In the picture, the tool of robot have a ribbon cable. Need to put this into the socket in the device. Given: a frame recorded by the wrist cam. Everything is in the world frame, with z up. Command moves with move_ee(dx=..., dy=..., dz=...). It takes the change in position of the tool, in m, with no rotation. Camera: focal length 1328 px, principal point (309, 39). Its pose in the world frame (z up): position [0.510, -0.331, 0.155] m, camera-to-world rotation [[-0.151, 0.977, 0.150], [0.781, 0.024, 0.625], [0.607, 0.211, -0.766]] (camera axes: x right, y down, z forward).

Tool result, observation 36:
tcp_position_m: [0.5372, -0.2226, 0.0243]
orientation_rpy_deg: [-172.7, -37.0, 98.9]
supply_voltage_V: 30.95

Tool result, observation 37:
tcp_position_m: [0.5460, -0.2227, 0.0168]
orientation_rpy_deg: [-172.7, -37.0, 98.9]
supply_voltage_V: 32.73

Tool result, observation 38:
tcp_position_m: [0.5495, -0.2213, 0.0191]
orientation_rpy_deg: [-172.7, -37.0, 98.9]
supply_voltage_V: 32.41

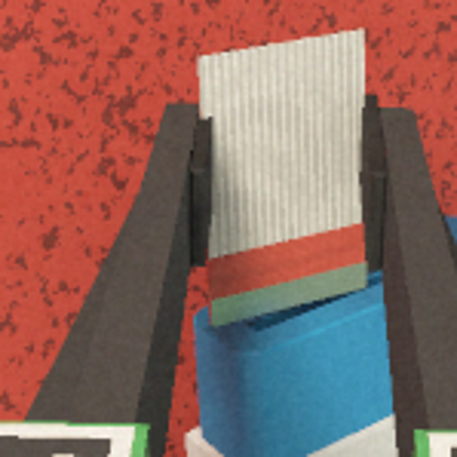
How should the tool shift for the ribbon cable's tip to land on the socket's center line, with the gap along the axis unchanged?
move_ee(dx=-0.0016, dy=0.0069, dz=-0.0015)

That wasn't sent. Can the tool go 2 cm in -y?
move_ee(dx=0.0000, dy=-0.0200, dz=0.0000)

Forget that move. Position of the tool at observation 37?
[0.5460, -0.2227, 0.0168]
